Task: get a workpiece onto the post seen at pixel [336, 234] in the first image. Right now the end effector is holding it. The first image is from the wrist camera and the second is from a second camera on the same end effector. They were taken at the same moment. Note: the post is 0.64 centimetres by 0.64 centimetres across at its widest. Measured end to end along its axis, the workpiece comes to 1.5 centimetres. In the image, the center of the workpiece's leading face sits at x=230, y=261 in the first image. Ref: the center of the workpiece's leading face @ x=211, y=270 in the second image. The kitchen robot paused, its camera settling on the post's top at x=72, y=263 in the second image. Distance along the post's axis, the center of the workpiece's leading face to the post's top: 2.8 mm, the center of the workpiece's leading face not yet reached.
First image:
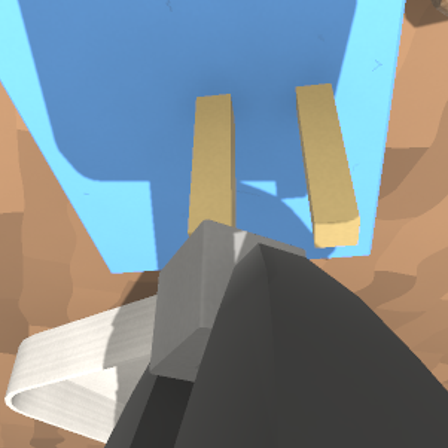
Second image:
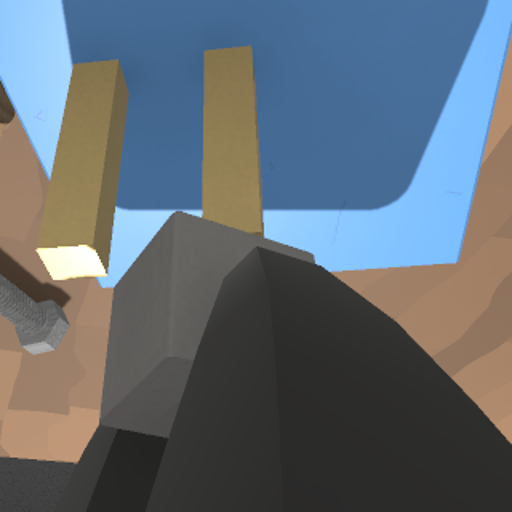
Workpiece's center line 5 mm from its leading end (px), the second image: x=210, y=312
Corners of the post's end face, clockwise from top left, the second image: x=35, y=249, x=92, y=244, x=107, y=276, x=53, y=280
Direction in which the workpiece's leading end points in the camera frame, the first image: [0.00, -0.76, 0.65]

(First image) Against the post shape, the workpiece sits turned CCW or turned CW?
CW

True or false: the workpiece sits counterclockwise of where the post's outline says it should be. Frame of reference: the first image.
False.
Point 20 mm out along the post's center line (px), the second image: x=43, y=444
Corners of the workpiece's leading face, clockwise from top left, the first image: x=204, y=216, x=307, y=248, x=250, y=297, x=157, y=273
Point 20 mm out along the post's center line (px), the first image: x=360, y=370

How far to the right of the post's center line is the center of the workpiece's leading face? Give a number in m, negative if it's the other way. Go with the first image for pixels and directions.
-0.016

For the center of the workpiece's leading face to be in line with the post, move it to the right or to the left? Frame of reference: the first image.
Right
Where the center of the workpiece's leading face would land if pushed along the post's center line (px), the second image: x=211, y=248
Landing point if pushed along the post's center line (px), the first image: x=230, y=245

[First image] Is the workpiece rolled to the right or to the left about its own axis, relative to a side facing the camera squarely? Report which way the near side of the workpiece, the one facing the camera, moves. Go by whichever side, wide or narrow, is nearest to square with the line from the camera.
Right

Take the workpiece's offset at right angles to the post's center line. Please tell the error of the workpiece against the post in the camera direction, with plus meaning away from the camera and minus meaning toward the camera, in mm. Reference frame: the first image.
+1 mm

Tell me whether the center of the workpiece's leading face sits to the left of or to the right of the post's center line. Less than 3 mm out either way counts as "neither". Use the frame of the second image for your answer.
Right
